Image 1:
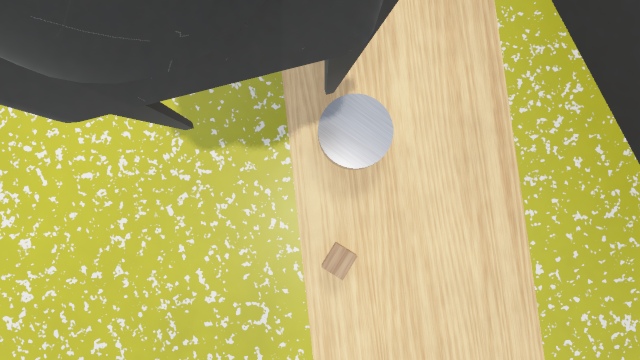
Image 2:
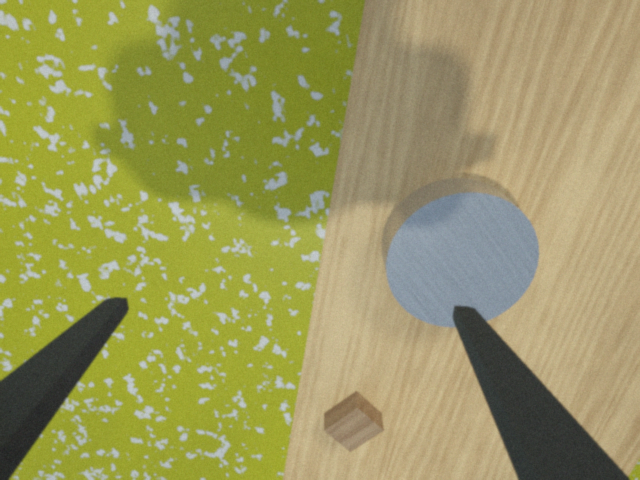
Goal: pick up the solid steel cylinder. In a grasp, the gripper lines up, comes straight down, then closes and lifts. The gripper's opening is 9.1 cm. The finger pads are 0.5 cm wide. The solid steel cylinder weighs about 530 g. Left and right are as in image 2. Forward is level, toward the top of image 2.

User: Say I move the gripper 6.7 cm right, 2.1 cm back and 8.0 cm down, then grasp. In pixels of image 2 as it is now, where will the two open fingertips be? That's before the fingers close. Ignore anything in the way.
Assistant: (353, 251) and (554, 256)

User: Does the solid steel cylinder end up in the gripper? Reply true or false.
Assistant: true

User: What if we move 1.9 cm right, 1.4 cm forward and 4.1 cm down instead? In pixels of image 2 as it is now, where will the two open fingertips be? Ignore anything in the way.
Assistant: (223, 206) and (485, 212)
